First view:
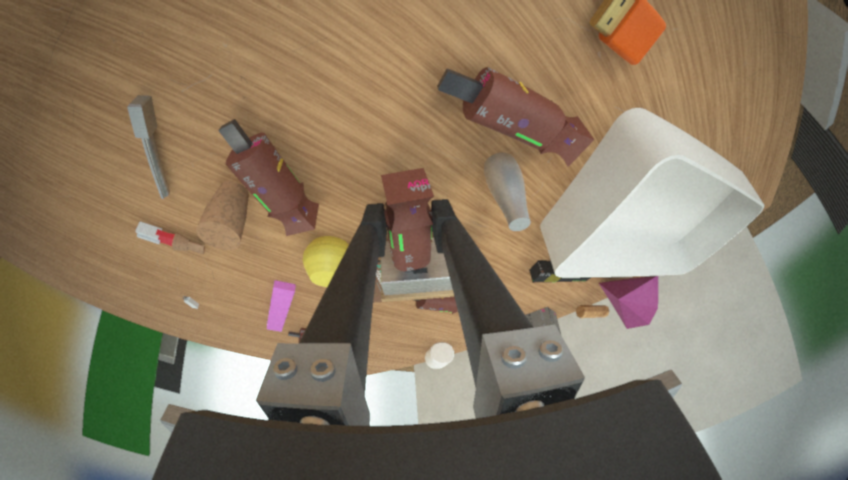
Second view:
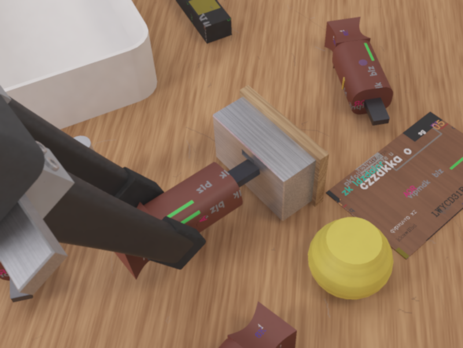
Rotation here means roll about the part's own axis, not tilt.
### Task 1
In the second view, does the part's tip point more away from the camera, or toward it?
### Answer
Away
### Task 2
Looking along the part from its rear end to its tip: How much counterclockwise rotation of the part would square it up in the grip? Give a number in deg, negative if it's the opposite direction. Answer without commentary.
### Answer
-9
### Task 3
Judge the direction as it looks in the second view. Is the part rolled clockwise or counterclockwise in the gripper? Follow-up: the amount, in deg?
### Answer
9 degrees counterclockwise
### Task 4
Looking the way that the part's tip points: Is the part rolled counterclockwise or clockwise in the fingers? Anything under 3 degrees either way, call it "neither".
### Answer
Counterclockwise
